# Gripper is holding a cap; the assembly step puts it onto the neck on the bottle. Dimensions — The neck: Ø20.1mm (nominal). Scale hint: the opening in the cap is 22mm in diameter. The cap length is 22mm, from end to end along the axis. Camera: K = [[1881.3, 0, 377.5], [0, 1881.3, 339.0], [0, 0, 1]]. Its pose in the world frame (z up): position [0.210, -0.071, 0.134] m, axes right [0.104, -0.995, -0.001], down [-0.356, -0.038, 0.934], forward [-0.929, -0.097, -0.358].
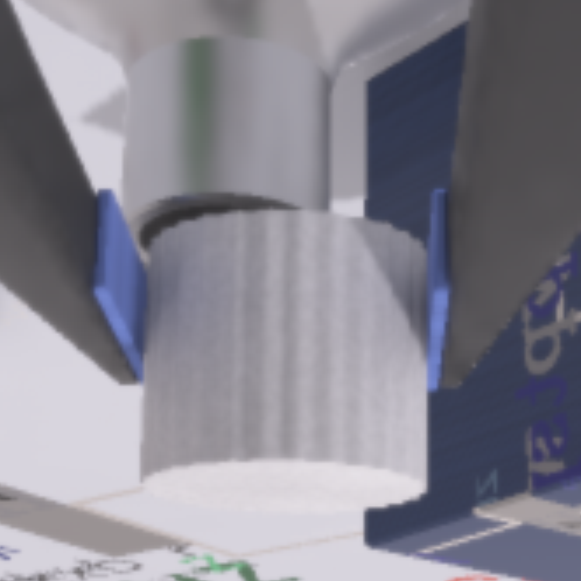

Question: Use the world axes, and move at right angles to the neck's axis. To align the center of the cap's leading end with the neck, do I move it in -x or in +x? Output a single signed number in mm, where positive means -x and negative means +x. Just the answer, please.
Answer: +3.7

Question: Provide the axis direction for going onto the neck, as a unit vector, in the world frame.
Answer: [0.00, 0.00, -1.00]

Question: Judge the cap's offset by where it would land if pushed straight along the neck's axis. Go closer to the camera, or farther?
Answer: Farther.

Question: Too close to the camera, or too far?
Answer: Too close.

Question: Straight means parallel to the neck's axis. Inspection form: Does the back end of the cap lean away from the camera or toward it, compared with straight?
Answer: The back end leans 6° away from the camera.

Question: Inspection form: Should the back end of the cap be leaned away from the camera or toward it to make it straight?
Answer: The back end should be leaned 6° toward the camera.

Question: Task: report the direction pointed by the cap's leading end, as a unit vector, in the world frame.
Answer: [0.10, 0.01, -0.99]

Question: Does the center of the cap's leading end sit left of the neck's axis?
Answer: No

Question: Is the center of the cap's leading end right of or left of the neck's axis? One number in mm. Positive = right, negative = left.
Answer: +6.0

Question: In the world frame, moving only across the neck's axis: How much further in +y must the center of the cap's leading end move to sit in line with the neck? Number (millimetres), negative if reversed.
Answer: +5.9
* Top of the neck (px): (224, 241)
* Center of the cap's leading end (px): (287, 254)
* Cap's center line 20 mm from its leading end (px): (283, 464)
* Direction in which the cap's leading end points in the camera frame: [0.01, -0.97, 0.26]
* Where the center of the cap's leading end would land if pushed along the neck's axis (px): (288, 228)
